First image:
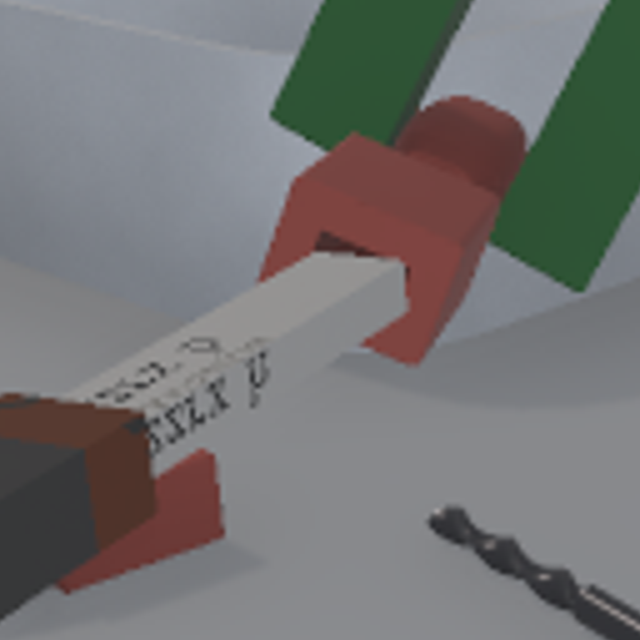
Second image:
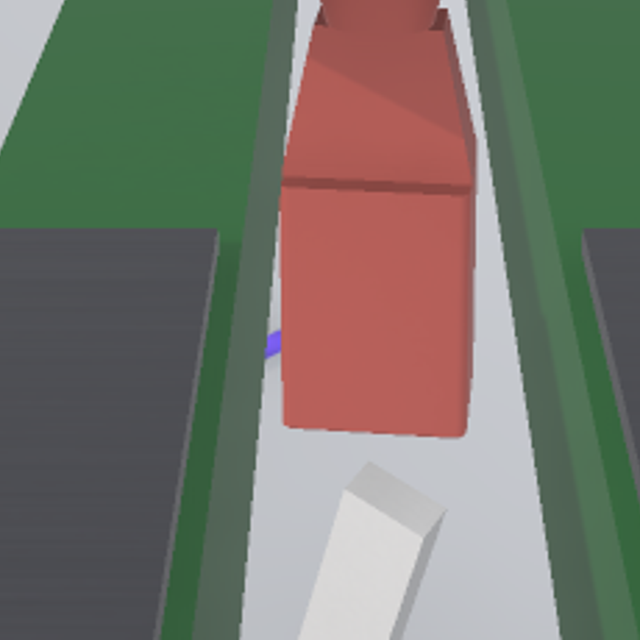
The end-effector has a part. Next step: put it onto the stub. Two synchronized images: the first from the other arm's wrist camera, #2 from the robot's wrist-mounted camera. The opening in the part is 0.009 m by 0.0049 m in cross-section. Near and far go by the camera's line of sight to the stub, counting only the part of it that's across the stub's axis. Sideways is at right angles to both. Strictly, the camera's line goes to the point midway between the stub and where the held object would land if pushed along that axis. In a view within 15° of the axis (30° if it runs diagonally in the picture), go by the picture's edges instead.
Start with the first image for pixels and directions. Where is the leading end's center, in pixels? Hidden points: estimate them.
x=356, y=273
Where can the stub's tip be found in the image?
x=361, y=281
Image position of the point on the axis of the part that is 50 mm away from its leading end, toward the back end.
x=448, y=175
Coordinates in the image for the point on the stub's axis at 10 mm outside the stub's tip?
x=414, y=249
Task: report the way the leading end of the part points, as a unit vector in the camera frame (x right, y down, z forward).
[-0.06, 0.35, -0.93]
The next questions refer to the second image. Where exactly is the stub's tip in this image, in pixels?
x=395, y=498
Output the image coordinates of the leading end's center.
x=379, y=397
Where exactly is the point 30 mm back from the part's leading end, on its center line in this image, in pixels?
x=380, y=99
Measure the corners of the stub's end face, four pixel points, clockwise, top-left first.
x=368, y=460, x=446, y=508, x=423, y=538, x=344, y=488
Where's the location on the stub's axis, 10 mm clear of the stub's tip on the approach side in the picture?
x=420, y=422
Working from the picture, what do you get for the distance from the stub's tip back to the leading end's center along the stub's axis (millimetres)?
8.0 mm
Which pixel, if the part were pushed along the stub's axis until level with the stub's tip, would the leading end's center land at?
x=361, y=457
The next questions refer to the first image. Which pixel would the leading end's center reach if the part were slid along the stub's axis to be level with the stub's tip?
x=313, y=299
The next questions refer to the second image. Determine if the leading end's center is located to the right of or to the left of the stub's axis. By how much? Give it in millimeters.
left, 4.2 mm
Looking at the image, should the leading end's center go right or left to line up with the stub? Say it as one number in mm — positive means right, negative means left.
4.2
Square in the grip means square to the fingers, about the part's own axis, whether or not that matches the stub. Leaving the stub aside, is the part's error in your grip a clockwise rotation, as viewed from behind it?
Yes
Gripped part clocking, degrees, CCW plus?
-6°
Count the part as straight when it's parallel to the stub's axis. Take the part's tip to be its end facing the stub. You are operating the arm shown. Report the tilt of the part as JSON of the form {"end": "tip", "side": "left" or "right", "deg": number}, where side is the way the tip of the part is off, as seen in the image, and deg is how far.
{"end": "tip", "side": "right", "deg": 15}
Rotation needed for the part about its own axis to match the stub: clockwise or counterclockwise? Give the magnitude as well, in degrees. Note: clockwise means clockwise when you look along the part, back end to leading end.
clockwise, 23°
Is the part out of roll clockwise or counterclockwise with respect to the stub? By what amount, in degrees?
counterclockwise, 23°
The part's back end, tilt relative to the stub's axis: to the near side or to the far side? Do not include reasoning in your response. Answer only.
far side
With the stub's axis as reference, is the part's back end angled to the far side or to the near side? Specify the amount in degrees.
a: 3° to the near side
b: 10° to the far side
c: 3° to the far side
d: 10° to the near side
b
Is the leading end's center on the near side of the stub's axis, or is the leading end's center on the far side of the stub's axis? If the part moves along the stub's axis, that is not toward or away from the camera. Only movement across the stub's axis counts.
far side
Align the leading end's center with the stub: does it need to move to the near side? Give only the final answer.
yes
